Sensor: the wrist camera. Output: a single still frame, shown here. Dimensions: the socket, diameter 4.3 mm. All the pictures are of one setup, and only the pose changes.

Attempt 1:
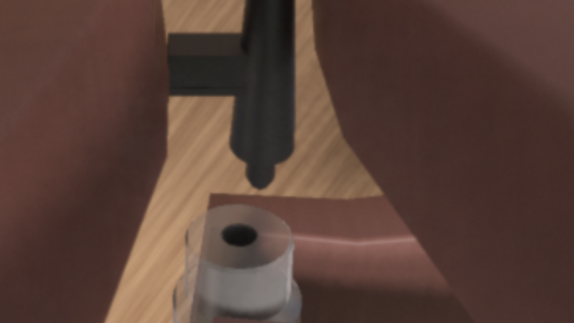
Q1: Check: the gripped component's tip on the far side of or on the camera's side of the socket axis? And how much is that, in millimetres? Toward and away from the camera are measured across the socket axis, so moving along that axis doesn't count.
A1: 8.3 mm to the far side
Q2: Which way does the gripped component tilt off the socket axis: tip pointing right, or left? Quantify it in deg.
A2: 1° left
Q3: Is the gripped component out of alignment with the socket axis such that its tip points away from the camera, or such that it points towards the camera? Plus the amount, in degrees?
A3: 10° away
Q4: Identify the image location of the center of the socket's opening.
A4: (239, 235)
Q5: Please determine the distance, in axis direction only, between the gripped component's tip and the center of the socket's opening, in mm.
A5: 2.3

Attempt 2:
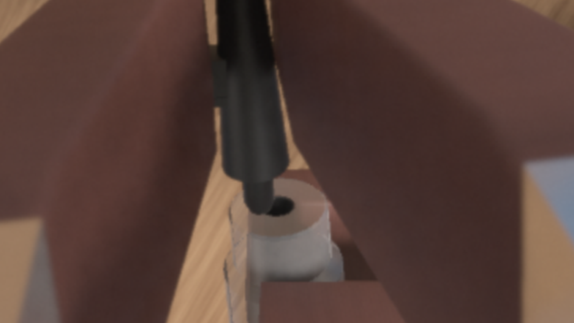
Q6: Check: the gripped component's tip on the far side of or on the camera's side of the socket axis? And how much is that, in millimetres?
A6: 6.2 mm to the camera's side
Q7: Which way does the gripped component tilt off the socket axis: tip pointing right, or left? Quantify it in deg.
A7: 0°
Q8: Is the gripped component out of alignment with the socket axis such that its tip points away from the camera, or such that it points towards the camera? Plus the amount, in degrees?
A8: 0°
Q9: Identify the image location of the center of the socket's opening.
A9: (277, 206)
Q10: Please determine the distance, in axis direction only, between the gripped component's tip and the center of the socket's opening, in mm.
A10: 4.2

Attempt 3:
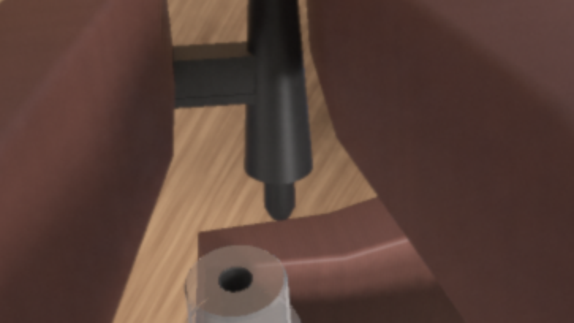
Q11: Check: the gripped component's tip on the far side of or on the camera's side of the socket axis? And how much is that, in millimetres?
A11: 1.7 mm to the camera's side
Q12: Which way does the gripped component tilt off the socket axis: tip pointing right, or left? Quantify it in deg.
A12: 2° left
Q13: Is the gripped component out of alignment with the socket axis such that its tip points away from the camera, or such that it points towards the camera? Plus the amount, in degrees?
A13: 7° towards
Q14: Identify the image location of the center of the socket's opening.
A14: (235, 279)
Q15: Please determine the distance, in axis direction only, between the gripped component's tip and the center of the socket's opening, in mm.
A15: 11.1

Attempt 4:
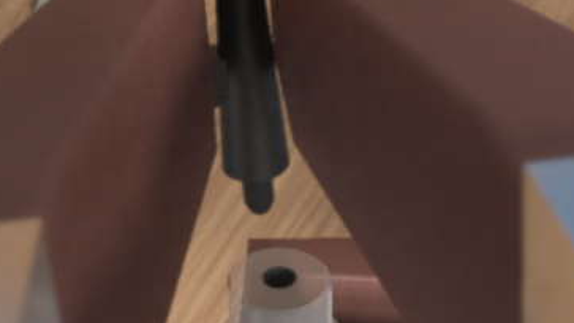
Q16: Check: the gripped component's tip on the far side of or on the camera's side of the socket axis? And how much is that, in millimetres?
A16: 0.2 mm to the camera's side
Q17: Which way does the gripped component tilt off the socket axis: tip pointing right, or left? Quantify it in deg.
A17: 3° right
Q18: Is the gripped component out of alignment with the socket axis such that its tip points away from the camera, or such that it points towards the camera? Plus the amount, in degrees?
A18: 3° away
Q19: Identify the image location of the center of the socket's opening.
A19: (279, 277)
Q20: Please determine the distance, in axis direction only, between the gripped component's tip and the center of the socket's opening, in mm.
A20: 10.3

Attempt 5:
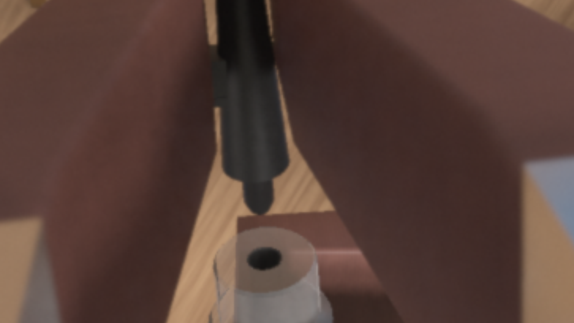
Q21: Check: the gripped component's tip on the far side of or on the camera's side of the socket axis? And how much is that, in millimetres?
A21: 0.0 mm
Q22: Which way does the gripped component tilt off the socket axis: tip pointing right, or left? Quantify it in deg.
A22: 0°
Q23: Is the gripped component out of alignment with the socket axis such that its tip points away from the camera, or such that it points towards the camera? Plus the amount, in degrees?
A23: 0°
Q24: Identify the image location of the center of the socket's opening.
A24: (264, 258)
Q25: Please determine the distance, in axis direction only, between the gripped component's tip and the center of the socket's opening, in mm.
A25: 7.7

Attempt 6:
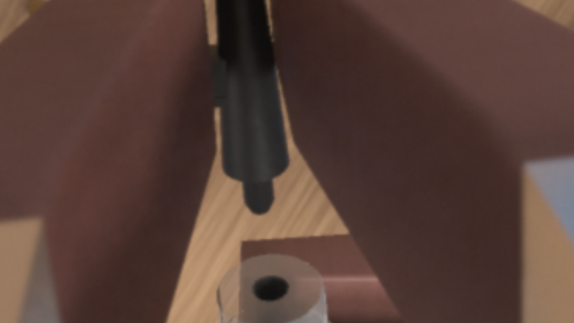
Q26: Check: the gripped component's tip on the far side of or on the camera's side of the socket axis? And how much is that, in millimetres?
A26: 5.3 mm to the far side
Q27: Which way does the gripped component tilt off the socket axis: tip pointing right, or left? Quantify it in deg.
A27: 0°
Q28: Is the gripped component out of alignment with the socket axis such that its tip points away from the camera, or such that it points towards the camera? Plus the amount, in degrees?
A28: 0°
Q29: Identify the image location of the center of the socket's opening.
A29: (270, 288)
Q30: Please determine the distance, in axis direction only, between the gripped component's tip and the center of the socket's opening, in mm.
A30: 8.0

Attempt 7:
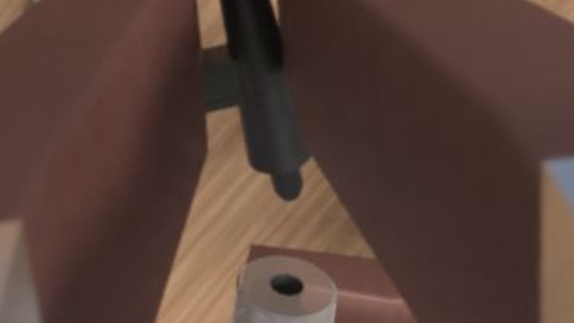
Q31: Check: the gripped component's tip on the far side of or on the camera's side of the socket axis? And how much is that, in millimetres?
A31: 0.7 mm to the camera's side
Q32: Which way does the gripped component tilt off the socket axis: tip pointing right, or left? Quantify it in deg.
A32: 17° right
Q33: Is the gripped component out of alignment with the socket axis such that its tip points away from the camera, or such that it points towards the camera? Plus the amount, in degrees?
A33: 11° away
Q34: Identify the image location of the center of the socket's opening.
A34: (286, 284)
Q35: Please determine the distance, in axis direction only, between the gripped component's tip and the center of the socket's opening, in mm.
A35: 13.8

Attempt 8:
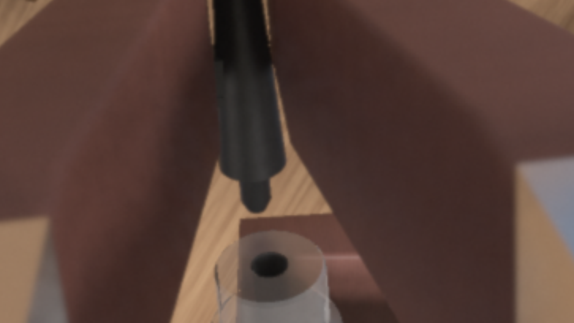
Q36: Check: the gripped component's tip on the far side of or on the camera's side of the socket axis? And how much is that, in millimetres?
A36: 8.1 mm to the far side
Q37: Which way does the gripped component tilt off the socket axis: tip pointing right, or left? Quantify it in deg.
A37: 0°
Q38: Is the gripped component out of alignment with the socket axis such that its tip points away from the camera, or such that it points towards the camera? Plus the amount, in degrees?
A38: 1° away
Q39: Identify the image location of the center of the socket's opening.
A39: (269, 264)
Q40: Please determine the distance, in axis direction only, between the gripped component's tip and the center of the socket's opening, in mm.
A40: 2.5
